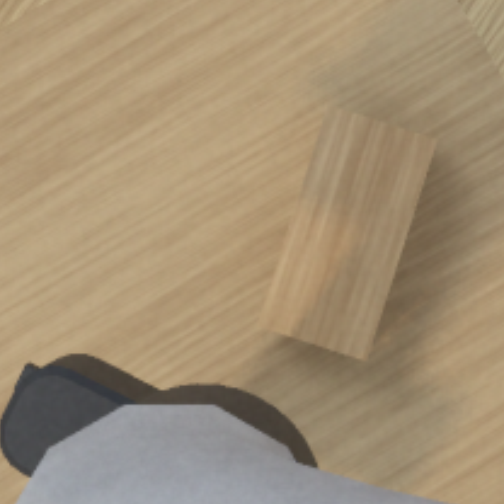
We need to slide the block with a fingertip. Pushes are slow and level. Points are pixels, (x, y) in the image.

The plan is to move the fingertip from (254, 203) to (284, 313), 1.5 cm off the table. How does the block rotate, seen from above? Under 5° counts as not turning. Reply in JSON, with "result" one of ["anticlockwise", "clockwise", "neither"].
{"result": "anticlockwise"}

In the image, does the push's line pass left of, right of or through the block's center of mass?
Left of it

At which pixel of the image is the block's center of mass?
(348, 231)

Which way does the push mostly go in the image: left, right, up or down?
down
